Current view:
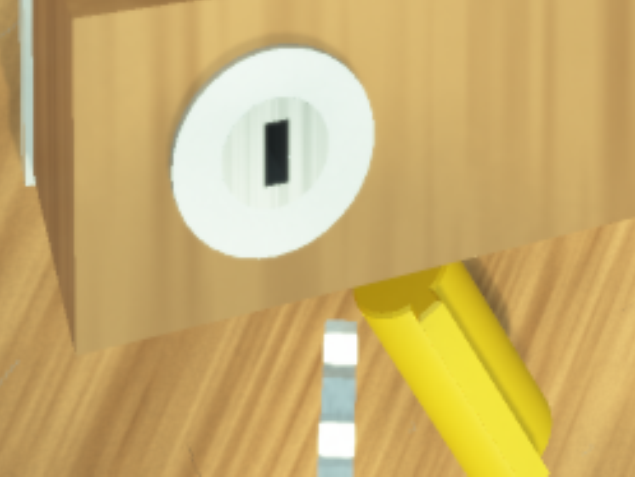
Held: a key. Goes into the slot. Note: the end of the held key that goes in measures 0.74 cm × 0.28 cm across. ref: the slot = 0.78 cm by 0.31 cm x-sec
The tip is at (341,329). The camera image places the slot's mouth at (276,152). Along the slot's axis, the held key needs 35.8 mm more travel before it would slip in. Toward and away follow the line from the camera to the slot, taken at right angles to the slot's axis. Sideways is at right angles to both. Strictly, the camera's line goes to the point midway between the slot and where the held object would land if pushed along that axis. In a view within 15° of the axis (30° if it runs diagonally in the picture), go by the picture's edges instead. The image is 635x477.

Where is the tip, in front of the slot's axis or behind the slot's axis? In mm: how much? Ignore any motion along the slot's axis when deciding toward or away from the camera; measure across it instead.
5.4 mm in front
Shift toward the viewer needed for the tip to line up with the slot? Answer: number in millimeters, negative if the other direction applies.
-5.4
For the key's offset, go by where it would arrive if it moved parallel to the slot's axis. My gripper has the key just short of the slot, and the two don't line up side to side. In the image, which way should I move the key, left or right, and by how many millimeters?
Right, 3.2 mm
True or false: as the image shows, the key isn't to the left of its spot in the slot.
False
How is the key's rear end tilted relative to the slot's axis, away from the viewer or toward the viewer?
away
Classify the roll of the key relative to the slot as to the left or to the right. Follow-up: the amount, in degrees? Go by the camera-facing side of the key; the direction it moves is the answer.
1 degree left
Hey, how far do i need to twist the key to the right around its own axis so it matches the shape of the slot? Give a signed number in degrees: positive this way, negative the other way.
1
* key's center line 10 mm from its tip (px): (336,444)
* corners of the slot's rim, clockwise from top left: (263,123), (288,118), (288,182), (263,187)
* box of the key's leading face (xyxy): [325, 319, 357, 339]
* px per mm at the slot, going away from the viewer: 7.5
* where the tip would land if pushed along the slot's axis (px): (231,134)
